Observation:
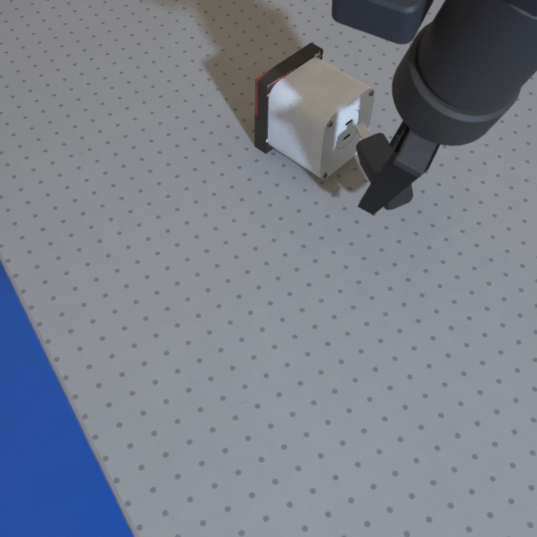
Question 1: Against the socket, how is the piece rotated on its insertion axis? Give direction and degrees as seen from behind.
Anticlockwise 17°

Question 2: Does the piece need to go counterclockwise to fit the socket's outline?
No

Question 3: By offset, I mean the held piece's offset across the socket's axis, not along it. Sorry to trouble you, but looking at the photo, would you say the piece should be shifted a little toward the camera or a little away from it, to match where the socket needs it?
away

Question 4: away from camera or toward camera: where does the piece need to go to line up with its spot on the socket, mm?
away from camera, 5 mm

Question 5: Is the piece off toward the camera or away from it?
toward

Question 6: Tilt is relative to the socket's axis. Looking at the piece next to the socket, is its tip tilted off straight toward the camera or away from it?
Its tip is tilted off away from the camera.

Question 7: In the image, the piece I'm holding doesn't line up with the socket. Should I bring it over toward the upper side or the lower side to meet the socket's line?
lower

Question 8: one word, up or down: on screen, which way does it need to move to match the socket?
down

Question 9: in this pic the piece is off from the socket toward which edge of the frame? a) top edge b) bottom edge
a

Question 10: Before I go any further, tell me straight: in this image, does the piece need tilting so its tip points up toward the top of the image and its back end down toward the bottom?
No

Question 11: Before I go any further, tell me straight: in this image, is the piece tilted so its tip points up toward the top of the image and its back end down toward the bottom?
Yes

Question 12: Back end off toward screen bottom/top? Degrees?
Toward screen bottom, 20°
